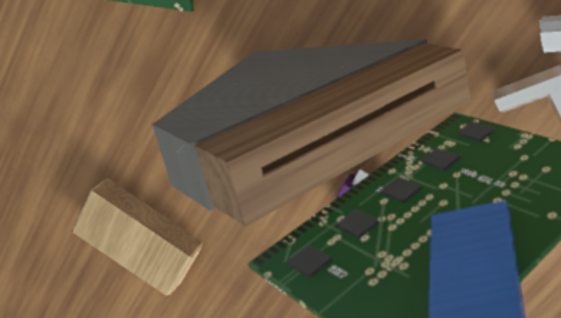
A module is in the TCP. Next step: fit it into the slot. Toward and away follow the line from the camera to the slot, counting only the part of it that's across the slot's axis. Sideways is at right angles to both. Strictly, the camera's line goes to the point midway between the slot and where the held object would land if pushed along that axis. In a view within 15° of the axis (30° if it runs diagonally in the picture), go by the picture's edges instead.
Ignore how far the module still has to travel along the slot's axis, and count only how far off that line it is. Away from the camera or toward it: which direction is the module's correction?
Away from the camera.
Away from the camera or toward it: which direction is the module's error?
Toward the camera.
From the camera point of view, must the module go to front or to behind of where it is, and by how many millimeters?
To behind, 23.6 mm
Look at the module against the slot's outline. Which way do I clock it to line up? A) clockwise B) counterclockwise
A
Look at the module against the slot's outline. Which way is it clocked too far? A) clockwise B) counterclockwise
B
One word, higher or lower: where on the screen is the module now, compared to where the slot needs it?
lower
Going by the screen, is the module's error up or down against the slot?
The error is down on the screen.
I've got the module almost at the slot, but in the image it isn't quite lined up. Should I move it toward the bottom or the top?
top
